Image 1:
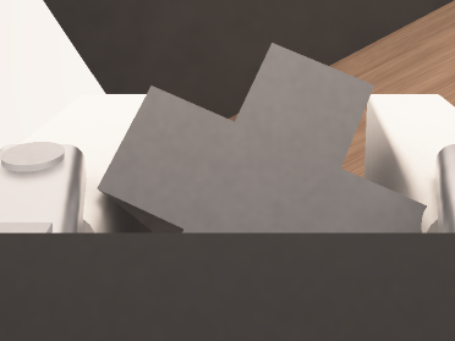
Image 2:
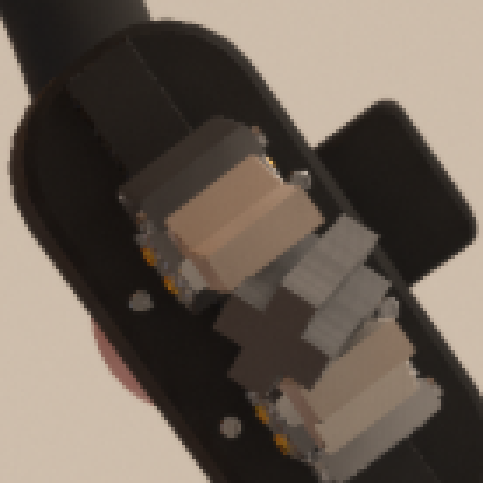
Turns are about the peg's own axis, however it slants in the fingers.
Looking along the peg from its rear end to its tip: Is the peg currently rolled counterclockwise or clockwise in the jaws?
Clockwise

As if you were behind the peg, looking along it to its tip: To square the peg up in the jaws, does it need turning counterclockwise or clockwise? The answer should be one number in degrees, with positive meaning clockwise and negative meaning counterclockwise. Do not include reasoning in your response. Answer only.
-24

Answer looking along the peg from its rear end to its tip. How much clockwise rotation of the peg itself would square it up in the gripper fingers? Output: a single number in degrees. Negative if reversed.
-24

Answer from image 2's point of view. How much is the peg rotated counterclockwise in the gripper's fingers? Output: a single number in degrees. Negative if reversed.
24
